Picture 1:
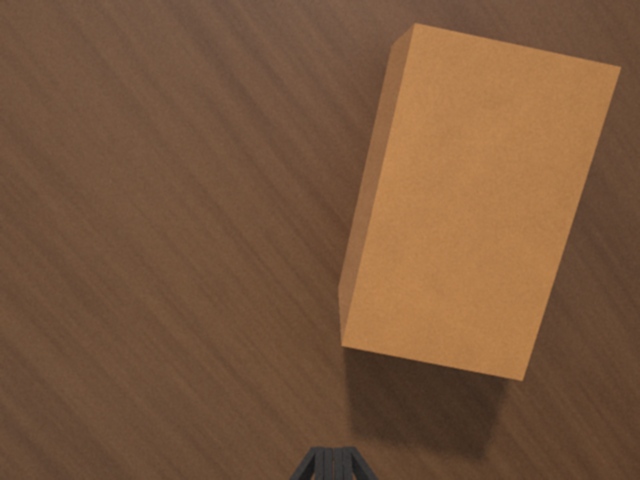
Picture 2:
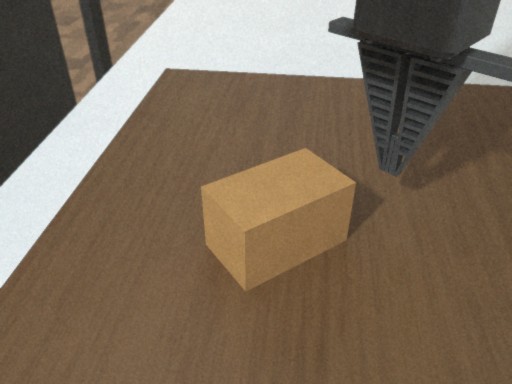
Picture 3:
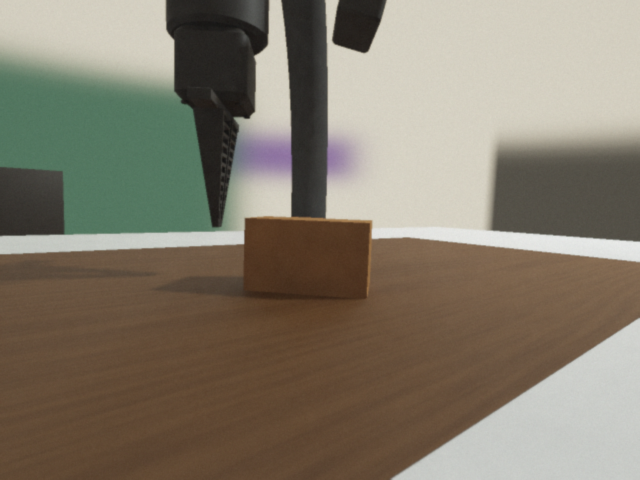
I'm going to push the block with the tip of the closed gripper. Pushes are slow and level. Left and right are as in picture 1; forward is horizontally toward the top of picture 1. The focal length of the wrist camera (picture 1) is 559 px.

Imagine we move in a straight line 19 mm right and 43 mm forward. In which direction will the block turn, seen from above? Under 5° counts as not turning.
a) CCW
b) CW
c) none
c

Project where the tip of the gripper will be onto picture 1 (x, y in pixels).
[415, 291]

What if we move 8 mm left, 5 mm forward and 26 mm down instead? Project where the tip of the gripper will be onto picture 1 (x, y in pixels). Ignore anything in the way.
[304, 384]

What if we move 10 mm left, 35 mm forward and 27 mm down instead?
[298, 288]
